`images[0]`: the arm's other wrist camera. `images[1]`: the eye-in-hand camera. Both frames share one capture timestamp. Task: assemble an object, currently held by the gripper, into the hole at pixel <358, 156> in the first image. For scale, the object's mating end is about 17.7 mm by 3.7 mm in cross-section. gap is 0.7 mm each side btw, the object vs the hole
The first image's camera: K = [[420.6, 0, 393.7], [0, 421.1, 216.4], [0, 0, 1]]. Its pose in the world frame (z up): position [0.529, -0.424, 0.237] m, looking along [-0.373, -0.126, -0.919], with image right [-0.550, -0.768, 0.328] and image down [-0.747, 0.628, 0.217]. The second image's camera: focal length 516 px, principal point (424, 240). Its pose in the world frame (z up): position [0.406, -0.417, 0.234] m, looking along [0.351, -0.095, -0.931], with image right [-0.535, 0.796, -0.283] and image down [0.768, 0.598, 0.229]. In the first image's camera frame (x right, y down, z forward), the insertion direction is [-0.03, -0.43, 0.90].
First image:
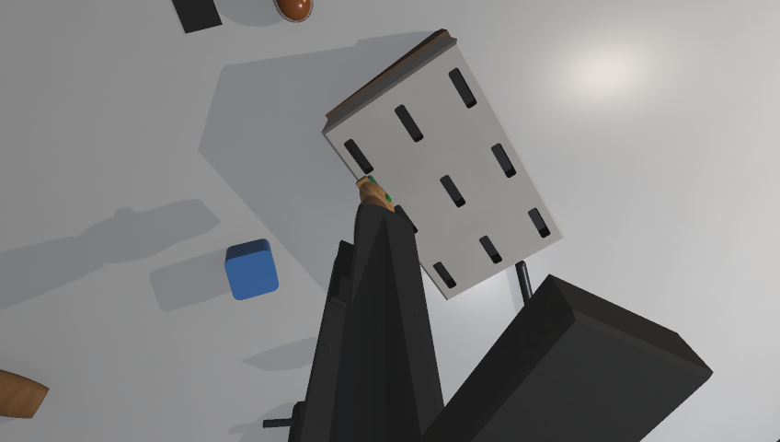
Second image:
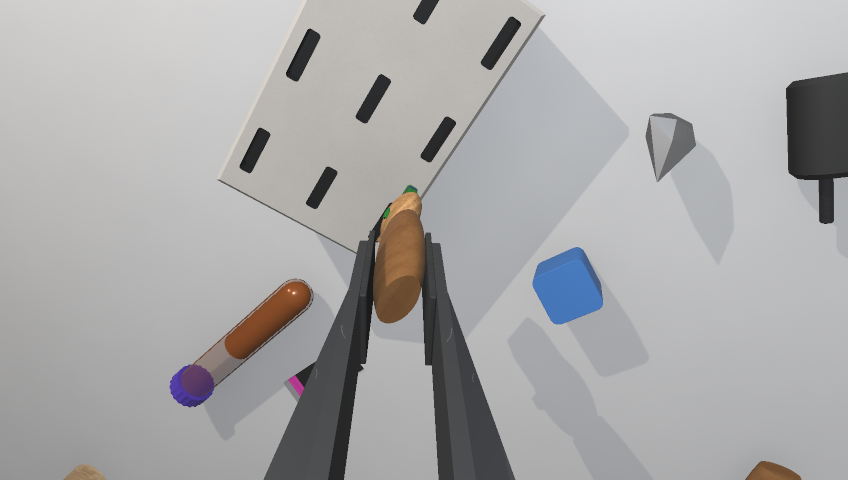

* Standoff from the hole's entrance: 10.1 mm
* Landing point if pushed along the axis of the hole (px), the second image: (401, 192)
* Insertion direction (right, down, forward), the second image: [-0.03, -0.43, 0.90]
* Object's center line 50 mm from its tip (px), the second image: (399, 263)
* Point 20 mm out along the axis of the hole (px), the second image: (381, 244)
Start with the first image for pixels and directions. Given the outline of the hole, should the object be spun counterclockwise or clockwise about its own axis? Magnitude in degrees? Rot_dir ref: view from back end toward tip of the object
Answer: 0°
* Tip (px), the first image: (377, 188)
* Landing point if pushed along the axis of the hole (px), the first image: (377, 181)
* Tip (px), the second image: (401, 201)
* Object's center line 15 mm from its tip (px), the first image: (377, 201)
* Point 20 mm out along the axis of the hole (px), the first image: (356, 170)
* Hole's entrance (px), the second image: (383, 222)
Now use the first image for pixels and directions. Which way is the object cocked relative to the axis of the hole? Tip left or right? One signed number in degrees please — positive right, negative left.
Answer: 0
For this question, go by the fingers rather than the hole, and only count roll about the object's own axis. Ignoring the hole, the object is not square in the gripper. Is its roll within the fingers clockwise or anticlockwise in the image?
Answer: Clockwise
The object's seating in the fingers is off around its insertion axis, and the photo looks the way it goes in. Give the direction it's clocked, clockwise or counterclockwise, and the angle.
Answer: clockwise, 29°
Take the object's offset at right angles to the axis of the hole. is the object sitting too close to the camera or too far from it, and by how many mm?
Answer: too far from the camera, 11.4 mm
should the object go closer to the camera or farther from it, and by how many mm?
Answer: closer to the camera, 11.4 mm
